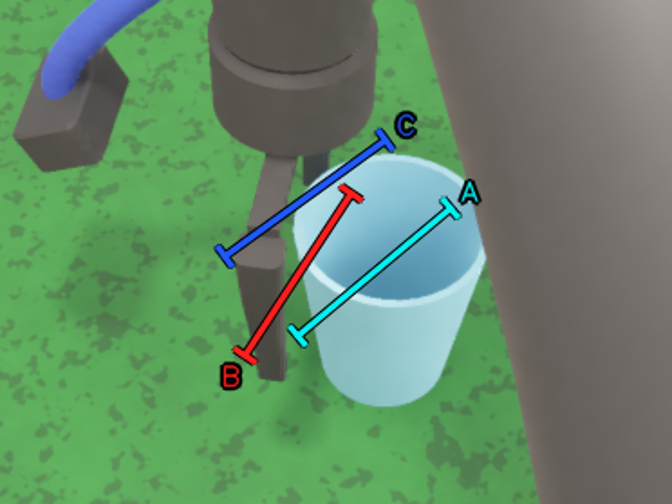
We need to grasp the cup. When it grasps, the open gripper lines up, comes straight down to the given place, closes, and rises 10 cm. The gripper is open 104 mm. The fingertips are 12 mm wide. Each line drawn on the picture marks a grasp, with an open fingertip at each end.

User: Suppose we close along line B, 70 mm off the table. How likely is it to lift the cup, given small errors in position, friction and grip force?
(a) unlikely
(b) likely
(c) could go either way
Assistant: a
